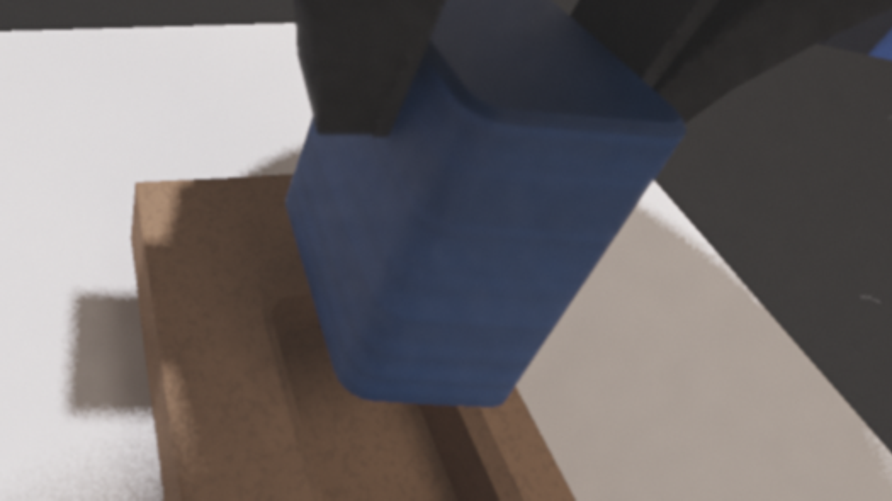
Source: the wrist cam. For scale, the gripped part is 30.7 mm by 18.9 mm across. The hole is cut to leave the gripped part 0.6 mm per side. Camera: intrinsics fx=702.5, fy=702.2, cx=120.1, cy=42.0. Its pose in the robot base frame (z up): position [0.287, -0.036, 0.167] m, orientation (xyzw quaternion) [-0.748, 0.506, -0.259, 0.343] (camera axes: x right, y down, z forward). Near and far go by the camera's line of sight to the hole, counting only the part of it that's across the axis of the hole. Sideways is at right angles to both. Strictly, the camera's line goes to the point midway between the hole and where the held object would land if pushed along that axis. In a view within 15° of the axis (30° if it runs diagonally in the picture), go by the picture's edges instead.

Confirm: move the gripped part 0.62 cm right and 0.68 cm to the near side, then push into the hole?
Not yet. Tilt the gripped part's top 8° to the near side, pivoting on its leading end. Twist it 6° counterclockwise, as seen from its top. Then make that move, and push it straight in.

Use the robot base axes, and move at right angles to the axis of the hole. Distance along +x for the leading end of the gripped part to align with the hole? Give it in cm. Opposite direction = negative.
-0.84

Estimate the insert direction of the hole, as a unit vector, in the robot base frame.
[0.00, 0.00, -1.00]

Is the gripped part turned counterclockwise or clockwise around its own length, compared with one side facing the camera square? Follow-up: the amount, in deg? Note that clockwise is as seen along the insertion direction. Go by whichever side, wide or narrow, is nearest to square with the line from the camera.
Counterclockwise, 35°

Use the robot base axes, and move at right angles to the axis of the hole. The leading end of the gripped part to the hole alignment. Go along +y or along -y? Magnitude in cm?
-y, 0.37 cm

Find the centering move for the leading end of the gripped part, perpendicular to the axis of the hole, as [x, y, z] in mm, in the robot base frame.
[-8.4, -3.7, 0.0]

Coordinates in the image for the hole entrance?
[382, 403]

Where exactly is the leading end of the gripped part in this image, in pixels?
[380, 288]

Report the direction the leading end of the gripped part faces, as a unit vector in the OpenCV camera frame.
[-0.11, 0.85, 0.52]

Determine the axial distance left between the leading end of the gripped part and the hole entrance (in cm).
1.04 cm

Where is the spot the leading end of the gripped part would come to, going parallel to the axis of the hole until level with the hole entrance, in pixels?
[358, 331]
